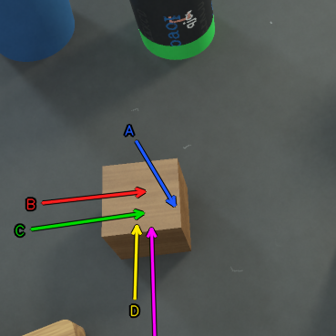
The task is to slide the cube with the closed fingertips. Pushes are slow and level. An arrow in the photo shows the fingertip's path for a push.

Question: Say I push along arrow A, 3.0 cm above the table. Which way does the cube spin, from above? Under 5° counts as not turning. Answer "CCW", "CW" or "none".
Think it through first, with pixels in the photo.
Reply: The push goes from [136, 141] to [174, 205].
In the photo, it goes mostly down.
The center of mass is at [148, 210]. Projected to the push's height, it's at [145, 204].
The push's line passes right of the center of mass.
Pushing down, right of the center of mass, turns it clockwise.
Answer: CW
